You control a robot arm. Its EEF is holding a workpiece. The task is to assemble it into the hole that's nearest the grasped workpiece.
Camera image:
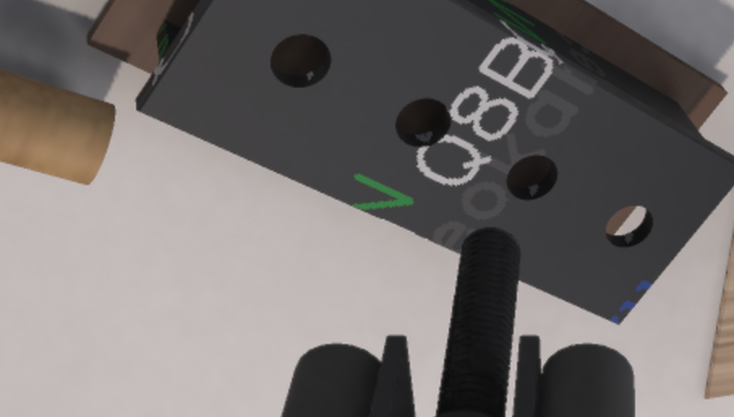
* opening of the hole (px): [423, 123]
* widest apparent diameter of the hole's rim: 57 px
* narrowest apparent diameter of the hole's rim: 47 px
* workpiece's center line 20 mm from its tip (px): [478, 350]
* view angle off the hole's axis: 32.5°
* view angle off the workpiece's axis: 37.7°
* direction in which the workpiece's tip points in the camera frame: [0.00, -0.56, 0.83]
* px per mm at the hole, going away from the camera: 5.3
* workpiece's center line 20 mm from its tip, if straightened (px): [533, 344]
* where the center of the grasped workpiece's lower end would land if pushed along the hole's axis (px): [422, 92]
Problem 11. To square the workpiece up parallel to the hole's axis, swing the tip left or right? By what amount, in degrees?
left, 18.3°
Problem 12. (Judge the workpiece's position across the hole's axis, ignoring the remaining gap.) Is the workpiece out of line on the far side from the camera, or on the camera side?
On the camera side, 5.3 mm.
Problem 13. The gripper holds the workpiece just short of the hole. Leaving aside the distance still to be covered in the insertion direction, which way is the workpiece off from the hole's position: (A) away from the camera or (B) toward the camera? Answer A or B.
B
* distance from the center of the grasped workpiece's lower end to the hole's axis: 5.6 mm
